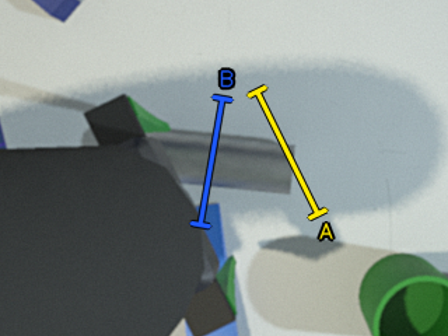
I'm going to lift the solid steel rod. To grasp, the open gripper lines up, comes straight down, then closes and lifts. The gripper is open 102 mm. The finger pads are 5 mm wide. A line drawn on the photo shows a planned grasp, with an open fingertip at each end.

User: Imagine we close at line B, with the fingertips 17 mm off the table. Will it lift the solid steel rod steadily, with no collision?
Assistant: Yes.
